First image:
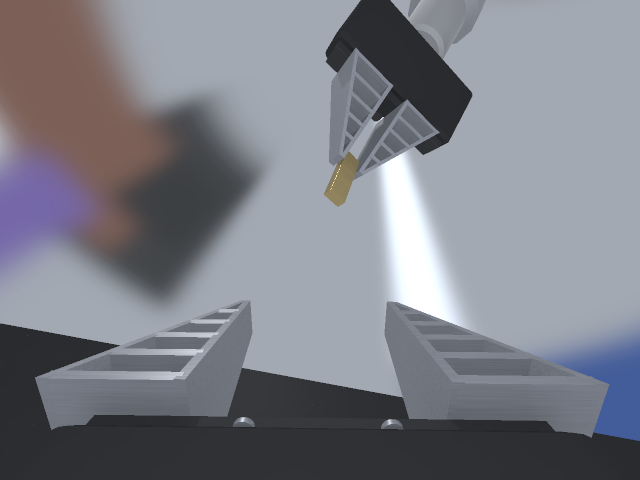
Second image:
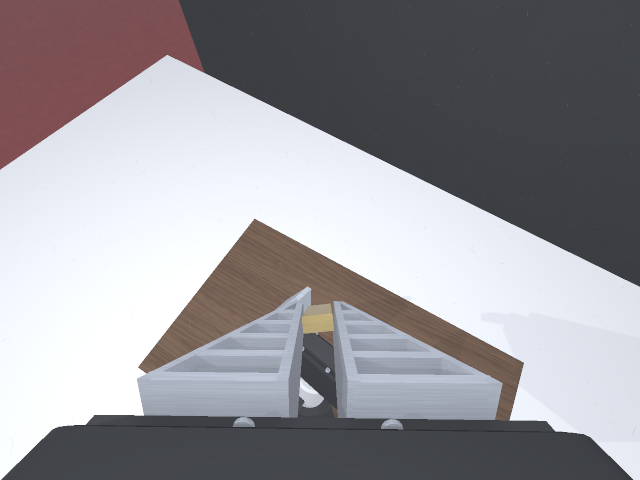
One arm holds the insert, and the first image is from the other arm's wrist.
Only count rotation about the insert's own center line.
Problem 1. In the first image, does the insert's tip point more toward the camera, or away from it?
Toward
